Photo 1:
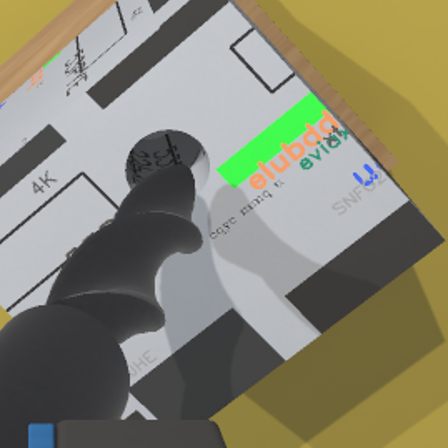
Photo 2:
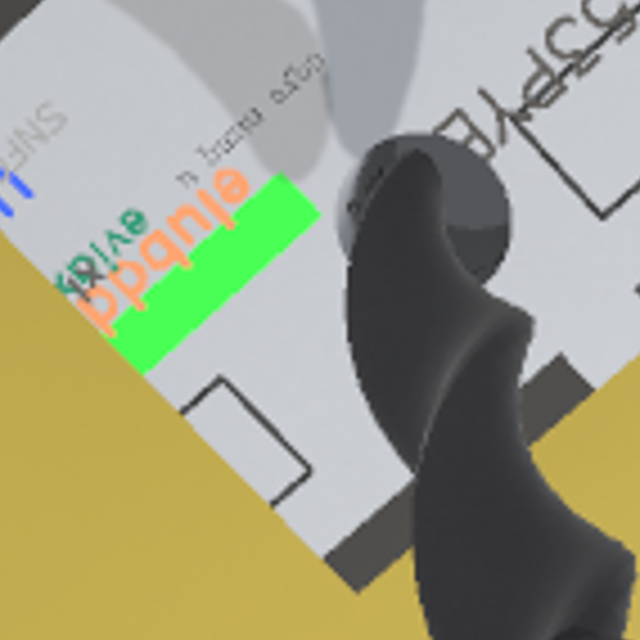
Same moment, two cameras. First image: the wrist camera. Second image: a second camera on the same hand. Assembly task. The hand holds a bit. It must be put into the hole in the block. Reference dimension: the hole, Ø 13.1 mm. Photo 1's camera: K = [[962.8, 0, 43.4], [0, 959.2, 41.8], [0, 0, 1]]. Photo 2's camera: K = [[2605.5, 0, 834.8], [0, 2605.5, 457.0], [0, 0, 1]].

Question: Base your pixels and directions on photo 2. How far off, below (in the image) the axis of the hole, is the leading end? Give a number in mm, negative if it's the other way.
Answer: -1.4

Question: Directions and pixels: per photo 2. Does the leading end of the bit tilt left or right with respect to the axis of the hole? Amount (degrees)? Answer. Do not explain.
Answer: 16.0° left

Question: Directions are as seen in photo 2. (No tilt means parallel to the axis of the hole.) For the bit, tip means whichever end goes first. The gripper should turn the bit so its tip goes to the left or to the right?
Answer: So the tip goes to the right.

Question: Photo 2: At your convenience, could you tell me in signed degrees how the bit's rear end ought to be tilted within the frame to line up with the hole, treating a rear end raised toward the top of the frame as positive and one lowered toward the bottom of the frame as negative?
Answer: +12.6°

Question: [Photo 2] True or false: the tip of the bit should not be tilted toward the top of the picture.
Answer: True
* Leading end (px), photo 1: (175,203)
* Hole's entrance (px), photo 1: (167,169)
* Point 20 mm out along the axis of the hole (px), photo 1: (185,229)
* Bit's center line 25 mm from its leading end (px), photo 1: (143,249)
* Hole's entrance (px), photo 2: (423,220)
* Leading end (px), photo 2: (403,227)
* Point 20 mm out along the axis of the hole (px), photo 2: (379,280)
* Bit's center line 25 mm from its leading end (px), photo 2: (460,389)
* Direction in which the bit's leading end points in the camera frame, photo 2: [-0.28, -0.48, 0.83]
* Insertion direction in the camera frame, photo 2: [0.00, -0.29, 0.96]
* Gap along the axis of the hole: 9.2 mm
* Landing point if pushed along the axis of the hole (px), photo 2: (422,201)
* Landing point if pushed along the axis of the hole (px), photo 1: (167,177)
